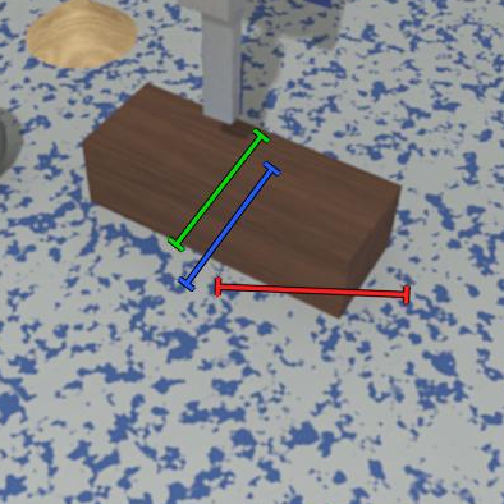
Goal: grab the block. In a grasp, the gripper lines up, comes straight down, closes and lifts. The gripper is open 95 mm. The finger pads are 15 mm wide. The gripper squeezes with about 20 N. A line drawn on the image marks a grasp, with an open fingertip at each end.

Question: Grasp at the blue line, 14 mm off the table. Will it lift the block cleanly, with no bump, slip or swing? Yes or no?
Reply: Yes
